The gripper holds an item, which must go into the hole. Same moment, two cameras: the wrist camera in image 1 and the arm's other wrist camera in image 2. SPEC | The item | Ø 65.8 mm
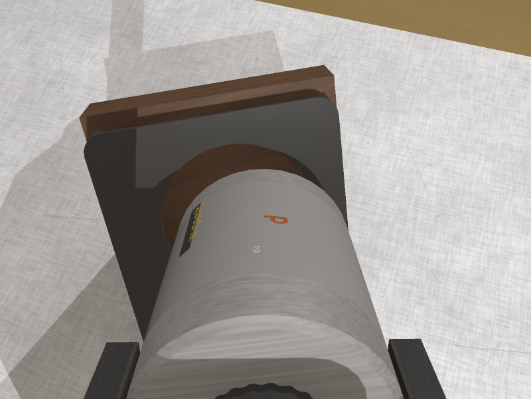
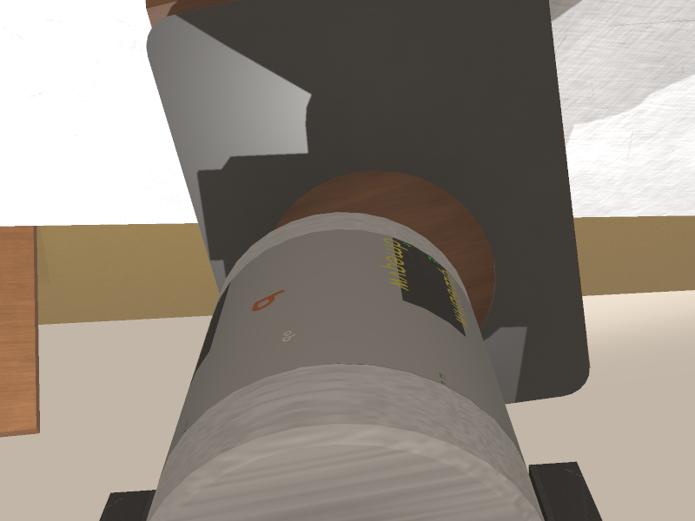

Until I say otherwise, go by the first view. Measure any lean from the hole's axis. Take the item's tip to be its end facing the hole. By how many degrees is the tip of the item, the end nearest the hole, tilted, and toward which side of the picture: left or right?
5° to the right

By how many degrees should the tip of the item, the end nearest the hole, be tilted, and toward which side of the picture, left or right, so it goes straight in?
5° to the left

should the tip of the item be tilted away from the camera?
no

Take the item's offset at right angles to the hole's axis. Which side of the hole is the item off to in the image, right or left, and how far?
Right, 8.0 mm

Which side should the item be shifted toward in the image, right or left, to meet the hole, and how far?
Left, 8.0 mm
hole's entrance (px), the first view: (239, 217)
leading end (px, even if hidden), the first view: (263, 246)
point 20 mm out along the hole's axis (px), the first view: (241, 240)
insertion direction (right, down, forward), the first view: [-0.09, -0.43, 0.90]
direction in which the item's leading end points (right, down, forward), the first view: [-0.01, -0.41, 0.91]
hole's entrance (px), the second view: (378, 283)
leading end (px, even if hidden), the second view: (343, 329)
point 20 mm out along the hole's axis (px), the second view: (375, 313)
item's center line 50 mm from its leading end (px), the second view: (344, 450)
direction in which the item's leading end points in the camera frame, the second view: [-0.01, -0.41, 0.91]
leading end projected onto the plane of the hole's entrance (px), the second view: (351, 286)
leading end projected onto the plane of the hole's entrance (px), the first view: (257, 214)

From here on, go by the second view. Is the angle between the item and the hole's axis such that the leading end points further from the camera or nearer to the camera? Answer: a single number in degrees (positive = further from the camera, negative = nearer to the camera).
-1
